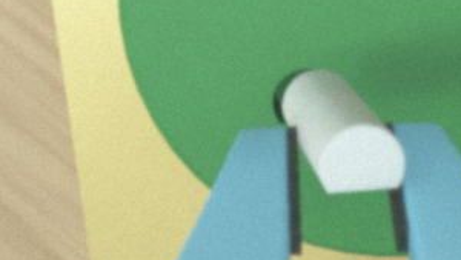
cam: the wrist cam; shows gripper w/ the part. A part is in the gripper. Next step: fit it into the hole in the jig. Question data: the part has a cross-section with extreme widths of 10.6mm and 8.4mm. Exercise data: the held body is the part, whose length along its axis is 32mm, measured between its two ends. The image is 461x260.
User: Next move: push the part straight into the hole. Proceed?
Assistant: No. Tilt the part's tail end 9 deg left and 4 deg away from the camera, pivoting on its tip. Turn it 3 deg counterclockwise, as seen from its tail end. Shift the part 1 mm left and 2 mm away from the camera. Then guide it straight in.
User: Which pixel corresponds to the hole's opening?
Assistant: (308, 102)
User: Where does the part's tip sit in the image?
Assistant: (318, 104)
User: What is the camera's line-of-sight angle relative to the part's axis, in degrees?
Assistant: 17 deg
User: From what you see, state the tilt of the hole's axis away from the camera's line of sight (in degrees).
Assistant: 19 deg
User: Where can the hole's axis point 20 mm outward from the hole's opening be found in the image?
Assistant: (310, 148)
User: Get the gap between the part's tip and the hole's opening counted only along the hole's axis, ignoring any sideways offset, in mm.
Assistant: 8 mm
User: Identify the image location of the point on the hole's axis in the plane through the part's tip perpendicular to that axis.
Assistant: (308, 118)
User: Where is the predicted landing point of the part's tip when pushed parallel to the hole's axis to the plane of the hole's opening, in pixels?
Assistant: (316, 88)
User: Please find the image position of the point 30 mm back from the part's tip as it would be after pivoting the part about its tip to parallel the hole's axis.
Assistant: (323, 181)
